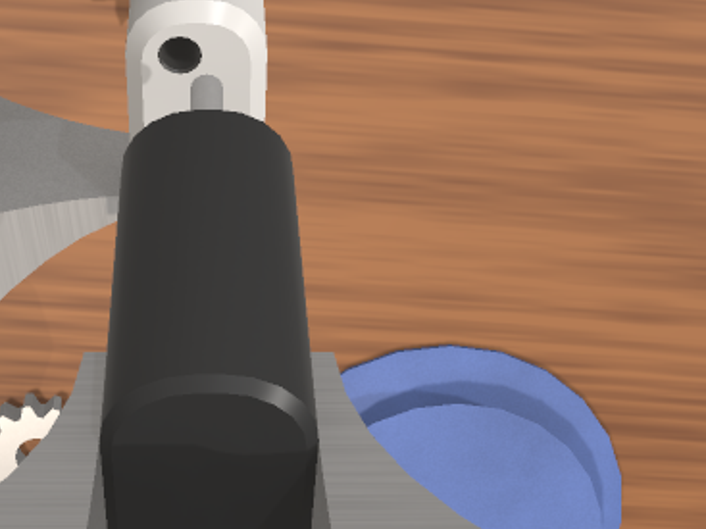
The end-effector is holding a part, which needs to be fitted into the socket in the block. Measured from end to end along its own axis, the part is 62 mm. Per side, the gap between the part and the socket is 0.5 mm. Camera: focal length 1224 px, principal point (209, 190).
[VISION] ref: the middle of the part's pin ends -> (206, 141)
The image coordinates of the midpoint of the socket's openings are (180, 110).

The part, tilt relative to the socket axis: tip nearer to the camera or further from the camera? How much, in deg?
0 degrees
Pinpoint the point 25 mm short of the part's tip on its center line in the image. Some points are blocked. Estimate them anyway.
(207, 261)
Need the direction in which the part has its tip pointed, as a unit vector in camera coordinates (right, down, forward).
[-0.01, -0.63, 0.77]
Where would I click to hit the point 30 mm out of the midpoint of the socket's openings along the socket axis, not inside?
(177, 249)
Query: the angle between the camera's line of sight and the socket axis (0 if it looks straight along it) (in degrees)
35
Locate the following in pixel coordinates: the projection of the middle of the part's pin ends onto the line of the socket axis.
(180, 139)
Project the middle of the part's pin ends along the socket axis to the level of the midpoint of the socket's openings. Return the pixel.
(206, 113)
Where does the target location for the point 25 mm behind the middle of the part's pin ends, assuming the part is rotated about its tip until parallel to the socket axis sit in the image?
(206, 261)
